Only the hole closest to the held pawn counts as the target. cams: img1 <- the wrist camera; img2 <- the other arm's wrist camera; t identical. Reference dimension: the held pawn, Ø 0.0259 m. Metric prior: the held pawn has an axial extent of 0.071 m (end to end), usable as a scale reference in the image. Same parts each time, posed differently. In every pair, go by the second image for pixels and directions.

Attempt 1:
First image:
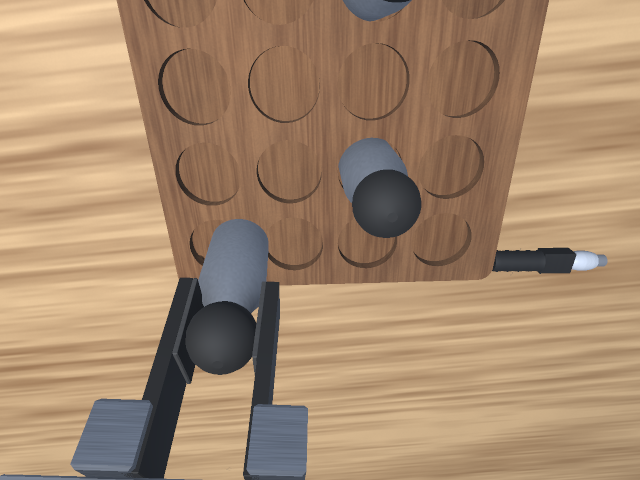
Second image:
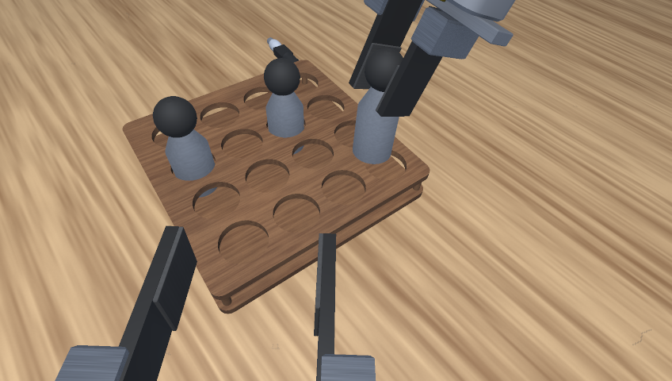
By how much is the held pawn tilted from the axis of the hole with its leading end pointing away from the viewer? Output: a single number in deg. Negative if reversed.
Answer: -5
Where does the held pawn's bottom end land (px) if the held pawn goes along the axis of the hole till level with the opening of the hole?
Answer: (370, 156)
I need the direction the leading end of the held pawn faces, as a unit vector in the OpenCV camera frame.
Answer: [-0.06, 0.68, 0.73]

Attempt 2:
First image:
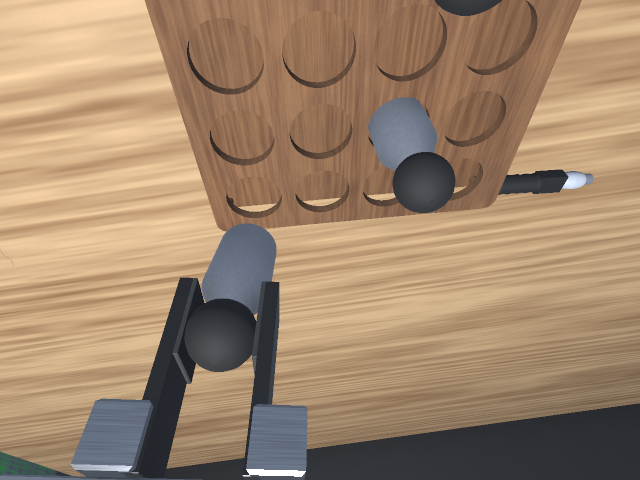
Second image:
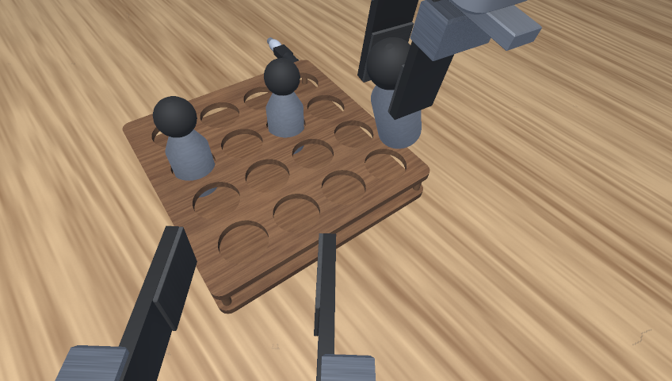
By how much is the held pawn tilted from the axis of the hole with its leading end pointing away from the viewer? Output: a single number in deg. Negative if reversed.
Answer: +19
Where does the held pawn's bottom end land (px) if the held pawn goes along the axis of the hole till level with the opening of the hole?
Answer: (391, 164)
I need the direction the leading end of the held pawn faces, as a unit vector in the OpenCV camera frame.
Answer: [0.22, 0.37, 0.90]

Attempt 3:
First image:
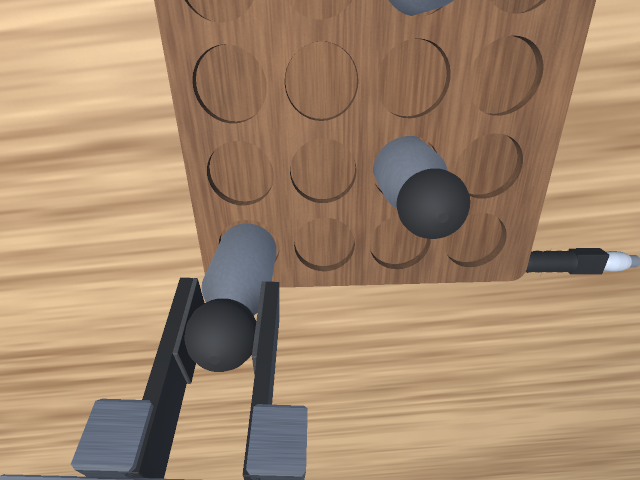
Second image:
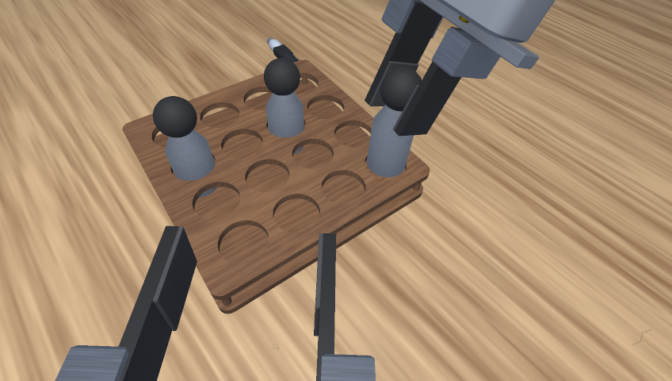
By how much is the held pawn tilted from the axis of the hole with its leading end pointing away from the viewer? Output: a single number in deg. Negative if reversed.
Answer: 0
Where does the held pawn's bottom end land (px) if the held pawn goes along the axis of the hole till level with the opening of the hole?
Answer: (385, 163)
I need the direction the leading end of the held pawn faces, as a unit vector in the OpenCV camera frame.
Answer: [-0.04, 0.62, 0.79]
